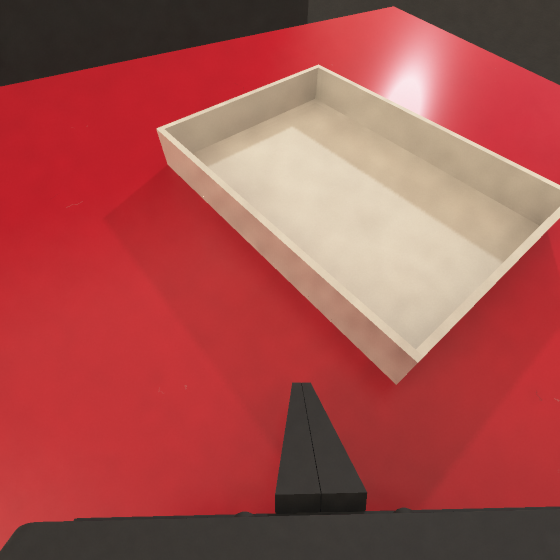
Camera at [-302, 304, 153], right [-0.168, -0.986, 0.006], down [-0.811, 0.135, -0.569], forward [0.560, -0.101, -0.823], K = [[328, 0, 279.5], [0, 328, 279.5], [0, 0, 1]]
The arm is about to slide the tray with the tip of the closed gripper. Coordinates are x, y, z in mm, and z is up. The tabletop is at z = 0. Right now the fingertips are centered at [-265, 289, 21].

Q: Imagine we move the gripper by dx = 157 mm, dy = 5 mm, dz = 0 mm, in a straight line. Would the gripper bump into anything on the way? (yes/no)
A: yes

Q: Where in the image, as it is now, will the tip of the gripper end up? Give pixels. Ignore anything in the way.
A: [245, 152]

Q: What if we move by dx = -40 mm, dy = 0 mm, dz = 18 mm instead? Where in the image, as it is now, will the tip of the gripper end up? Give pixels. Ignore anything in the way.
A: [332, 507]
